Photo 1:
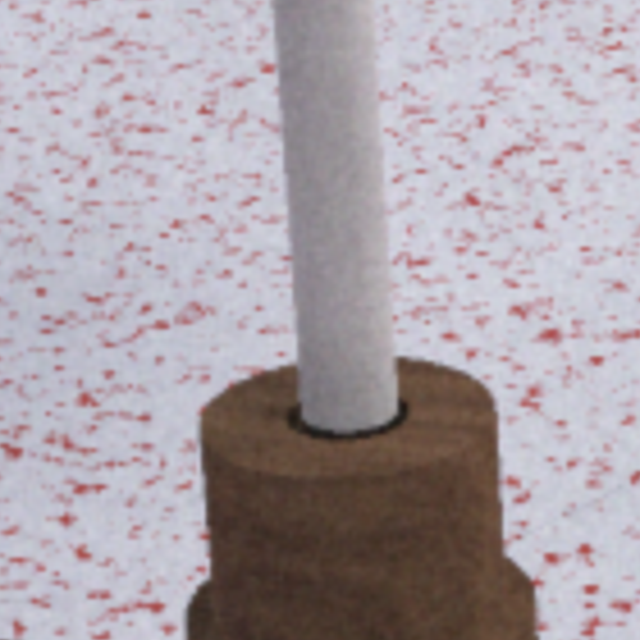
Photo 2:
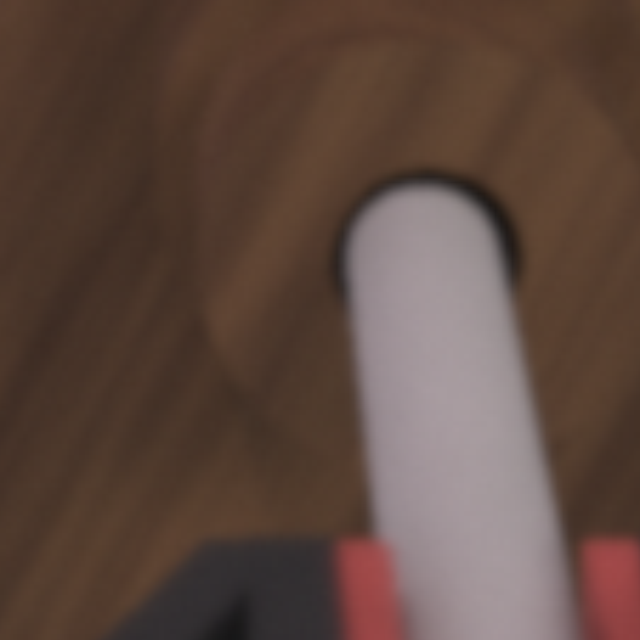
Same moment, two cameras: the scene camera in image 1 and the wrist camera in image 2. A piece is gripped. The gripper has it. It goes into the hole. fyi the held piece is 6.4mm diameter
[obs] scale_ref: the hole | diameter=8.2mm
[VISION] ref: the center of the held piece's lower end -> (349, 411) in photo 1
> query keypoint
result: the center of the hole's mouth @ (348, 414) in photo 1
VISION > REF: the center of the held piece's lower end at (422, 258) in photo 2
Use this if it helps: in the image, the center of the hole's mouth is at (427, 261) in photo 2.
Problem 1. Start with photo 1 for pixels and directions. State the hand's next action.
It's lined up and straight, so guide it straight in.
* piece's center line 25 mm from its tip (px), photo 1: (326, 53)
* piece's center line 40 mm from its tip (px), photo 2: (477, 598)
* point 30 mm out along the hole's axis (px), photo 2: (465, 503)
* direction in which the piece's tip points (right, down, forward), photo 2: [0.00, -0.18, 0.98]
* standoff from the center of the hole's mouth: 0.0 cm
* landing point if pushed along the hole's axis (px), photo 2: (422, 257)
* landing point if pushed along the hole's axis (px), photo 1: (350, 413)
